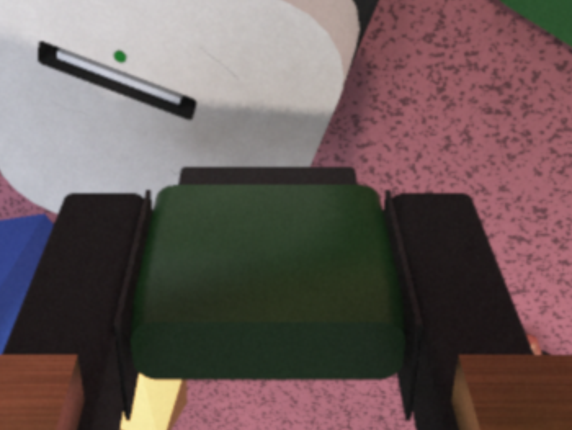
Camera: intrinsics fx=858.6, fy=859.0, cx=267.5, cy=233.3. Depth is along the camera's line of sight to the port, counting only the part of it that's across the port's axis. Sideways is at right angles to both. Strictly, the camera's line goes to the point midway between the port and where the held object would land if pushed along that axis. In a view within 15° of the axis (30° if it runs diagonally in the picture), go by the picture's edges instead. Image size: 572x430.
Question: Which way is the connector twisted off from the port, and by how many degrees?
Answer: Counterclockwise, 17°
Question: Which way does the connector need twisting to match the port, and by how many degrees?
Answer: Clockwise, 17°
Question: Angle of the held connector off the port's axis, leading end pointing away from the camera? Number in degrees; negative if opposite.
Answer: 20
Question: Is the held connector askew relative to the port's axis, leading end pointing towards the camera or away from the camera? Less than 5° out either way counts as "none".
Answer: away
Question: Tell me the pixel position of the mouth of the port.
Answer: x=116, y=81
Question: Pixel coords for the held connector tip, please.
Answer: x=268, y=178
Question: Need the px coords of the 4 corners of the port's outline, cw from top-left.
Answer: x=38, y=39, x=197, y=99, x=192, y=121, x=37, y=62
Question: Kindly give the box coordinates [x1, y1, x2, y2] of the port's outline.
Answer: [37, 39, 197, 121]
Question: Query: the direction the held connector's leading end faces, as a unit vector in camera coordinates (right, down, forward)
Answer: [0.00, -0.54, 0.84]
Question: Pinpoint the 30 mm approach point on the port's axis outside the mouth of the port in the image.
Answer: x=33, y=216
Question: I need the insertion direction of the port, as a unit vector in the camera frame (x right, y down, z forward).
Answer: [0.25, -0.71, 0.65]
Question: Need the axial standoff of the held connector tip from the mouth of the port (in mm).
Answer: 10.2
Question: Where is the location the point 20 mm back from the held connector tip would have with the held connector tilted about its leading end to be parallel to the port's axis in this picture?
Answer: x=229, y=281
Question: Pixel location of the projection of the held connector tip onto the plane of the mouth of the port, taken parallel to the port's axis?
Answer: x=284, y=134
